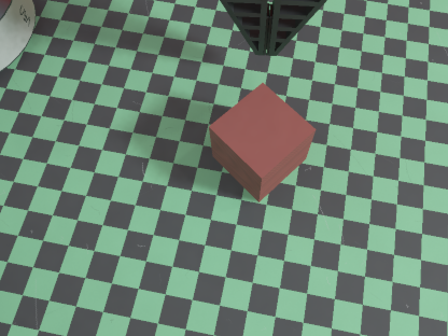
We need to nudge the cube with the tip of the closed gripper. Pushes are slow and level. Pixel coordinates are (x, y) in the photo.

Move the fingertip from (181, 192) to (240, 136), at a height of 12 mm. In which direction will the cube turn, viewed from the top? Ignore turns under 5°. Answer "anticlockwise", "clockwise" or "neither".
clockwise
